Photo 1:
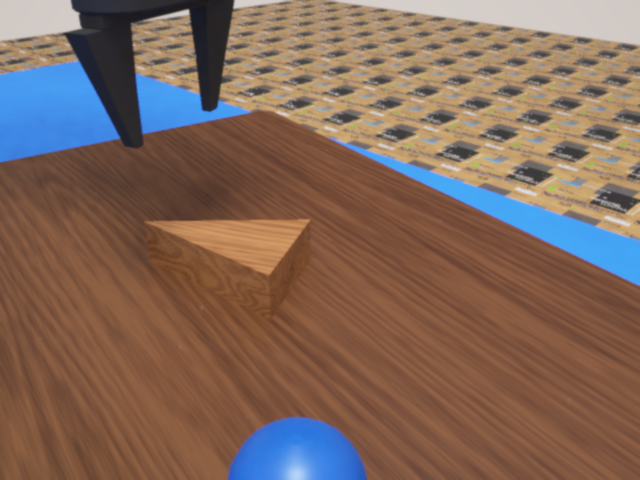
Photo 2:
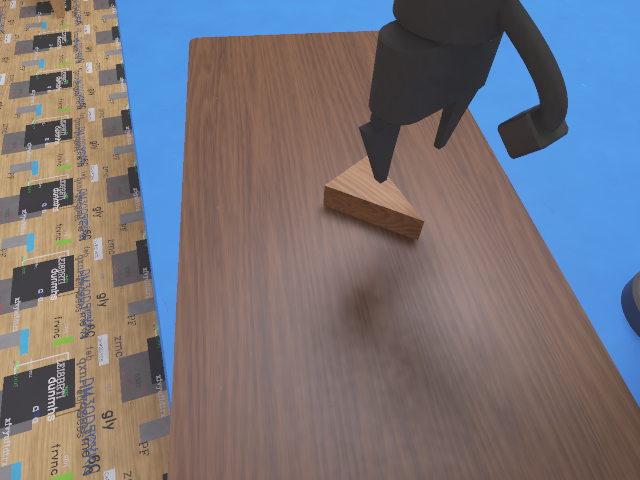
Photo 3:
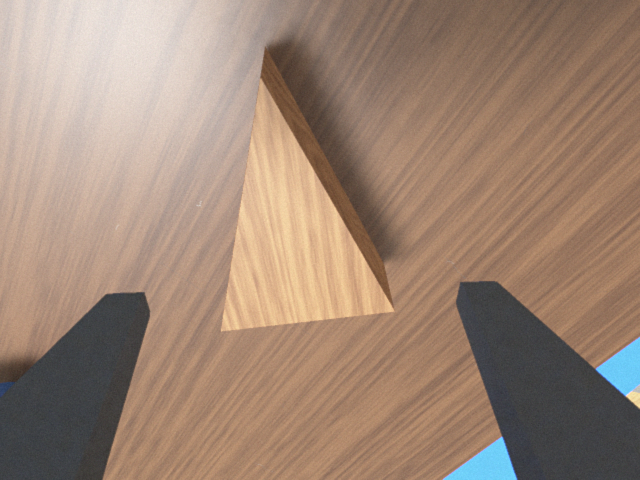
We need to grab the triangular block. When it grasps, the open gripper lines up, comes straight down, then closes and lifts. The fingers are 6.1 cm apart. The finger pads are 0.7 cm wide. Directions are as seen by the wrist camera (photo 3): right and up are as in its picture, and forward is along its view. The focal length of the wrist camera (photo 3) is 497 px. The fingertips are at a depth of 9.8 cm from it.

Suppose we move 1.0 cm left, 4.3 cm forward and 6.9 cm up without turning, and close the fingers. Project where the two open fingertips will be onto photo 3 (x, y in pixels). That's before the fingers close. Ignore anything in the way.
(166, 35) and (382, 32)

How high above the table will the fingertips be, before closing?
0.9 cm

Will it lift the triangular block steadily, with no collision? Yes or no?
No
